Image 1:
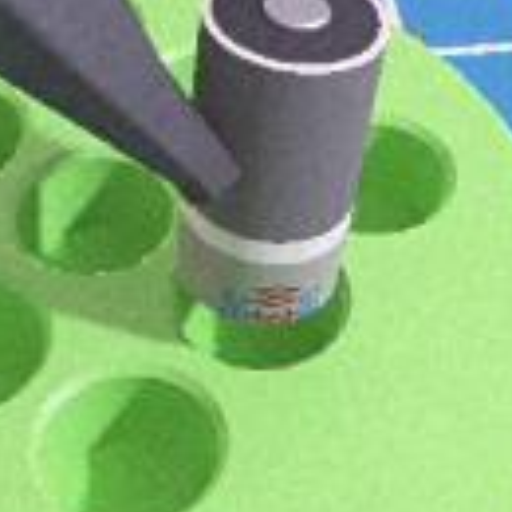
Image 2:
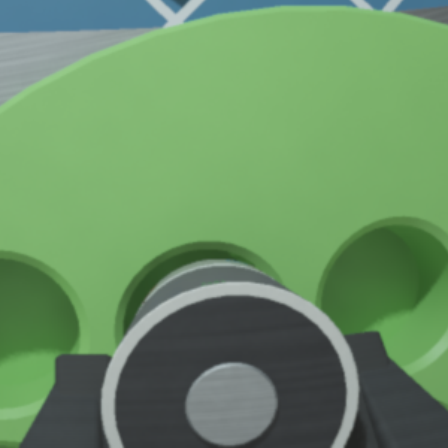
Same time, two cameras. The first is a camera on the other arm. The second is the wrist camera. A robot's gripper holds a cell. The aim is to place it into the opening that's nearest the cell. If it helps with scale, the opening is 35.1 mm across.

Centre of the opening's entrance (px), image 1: (258,296)
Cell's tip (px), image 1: (256,266)
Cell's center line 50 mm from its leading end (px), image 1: (287,65)
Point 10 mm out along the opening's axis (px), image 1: (258,265)
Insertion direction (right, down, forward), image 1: [0.01, 0.64, 0.77]
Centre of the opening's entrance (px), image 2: (205,326)
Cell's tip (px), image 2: (215,336)
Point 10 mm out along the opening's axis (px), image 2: (213,334)
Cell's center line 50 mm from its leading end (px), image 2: (227,386)
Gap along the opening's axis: 9.8 mm
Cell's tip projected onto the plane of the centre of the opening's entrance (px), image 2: (206,328)
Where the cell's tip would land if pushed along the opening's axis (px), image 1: (256,296)

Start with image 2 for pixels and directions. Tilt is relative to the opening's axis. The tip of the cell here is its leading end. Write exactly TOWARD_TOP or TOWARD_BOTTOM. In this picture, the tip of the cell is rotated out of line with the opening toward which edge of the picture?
TOWARD_BOTTOM

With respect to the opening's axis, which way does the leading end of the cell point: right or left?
Right

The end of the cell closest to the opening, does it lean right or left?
It leans right.

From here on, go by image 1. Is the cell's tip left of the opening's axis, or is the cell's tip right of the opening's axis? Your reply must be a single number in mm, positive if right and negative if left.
-0.5

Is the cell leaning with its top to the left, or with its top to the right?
Top to the right

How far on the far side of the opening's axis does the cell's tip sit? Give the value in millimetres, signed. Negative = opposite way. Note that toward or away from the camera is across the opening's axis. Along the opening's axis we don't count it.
0.0
